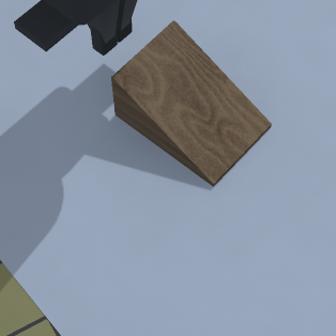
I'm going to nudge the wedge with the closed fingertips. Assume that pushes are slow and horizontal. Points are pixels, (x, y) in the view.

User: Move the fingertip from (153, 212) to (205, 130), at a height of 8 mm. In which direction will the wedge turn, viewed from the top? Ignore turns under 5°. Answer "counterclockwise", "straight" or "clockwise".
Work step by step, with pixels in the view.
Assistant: In the view, it goes mostly up.
The center of mass is at (179, 98).
The push's line passes right of the center of mass.
Pushing up, right of the center of mass, turns it counterclockwise.
Answer: counterclockwise
